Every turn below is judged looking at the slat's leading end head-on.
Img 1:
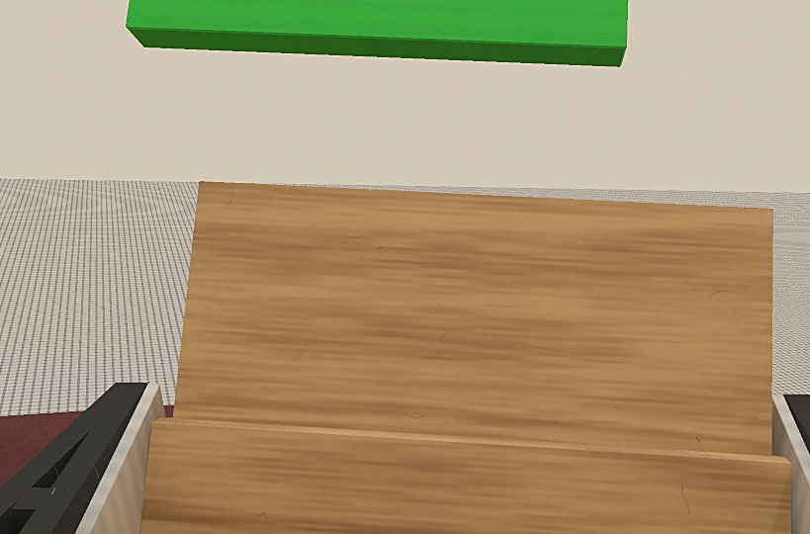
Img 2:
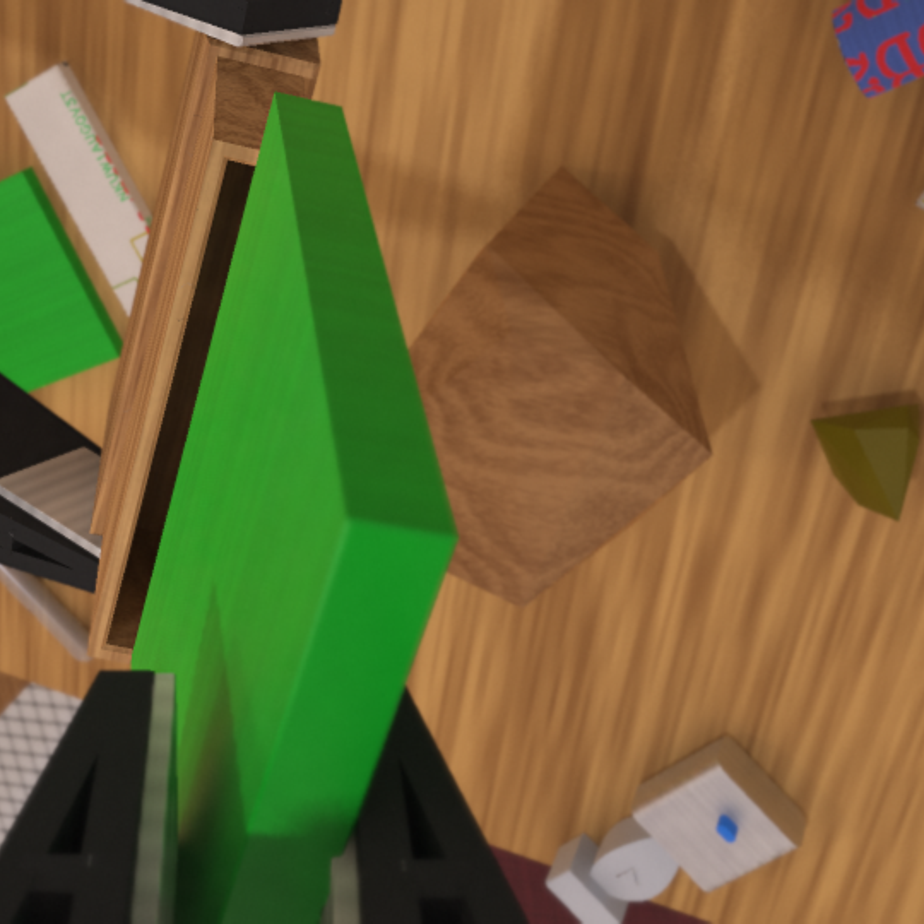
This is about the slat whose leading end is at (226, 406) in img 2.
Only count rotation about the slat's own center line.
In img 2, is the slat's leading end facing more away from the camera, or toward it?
away

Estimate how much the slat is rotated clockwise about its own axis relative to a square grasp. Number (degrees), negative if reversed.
-13

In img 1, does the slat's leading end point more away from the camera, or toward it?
toward
